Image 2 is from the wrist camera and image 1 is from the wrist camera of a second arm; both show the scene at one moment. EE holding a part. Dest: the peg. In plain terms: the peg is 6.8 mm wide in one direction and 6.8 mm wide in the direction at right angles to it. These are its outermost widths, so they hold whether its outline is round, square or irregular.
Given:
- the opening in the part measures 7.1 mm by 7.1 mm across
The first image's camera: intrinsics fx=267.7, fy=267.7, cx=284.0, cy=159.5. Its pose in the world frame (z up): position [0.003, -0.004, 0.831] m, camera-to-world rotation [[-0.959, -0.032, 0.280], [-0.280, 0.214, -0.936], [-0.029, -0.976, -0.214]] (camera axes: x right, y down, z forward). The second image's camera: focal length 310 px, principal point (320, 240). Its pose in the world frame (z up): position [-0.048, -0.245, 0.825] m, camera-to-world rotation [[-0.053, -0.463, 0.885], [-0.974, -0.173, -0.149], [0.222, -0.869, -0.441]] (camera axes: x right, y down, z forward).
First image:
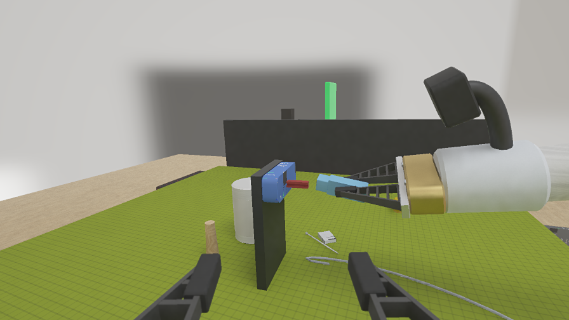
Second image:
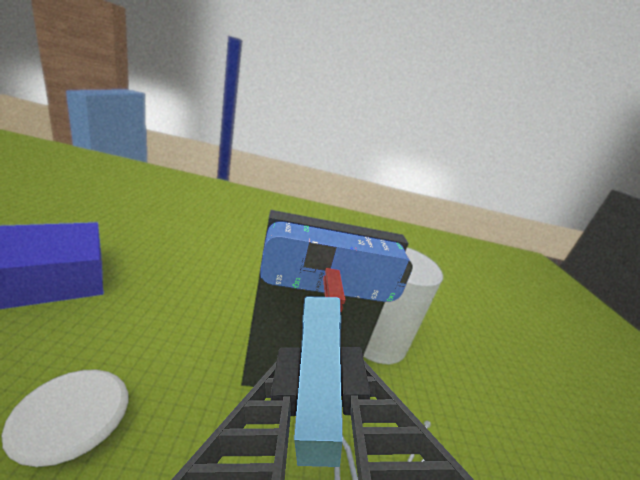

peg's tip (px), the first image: (308, 184)
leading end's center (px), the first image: (317, 181)
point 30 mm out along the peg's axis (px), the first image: (336, 186)
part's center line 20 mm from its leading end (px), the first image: (336, 186)
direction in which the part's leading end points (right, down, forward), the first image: [-0.94, -0.20, 0.28]
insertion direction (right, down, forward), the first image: [-0.96, -0.03, 0.28]
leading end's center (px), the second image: (322, 308)
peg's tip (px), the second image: (335, 305)
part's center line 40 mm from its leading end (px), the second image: (319, 416)
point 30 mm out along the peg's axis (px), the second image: (344, 360)
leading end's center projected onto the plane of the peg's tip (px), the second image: (320, 290)
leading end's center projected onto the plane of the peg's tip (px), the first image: (306, 181)
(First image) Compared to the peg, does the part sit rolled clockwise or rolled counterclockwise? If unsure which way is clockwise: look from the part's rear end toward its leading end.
counterclockwise
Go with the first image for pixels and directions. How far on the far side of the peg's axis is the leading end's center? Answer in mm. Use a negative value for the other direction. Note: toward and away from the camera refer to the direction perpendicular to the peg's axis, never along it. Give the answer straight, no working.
-9.8
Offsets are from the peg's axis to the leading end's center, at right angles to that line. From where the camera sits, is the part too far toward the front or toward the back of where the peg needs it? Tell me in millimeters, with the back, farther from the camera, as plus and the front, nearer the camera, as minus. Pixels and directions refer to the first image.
-9.8 mm
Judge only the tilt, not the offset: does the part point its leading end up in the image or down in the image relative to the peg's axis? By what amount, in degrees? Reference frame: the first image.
up, 10°
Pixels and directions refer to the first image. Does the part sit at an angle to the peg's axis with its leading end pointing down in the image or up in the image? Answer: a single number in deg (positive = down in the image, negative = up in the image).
-10
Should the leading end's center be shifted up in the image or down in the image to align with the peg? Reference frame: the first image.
down
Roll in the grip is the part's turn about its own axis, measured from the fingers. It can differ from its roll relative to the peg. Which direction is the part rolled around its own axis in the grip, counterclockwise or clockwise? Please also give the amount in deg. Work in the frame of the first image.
0°
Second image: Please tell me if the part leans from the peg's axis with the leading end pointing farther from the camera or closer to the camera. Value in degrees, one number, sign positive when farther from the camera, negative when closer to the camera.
-8
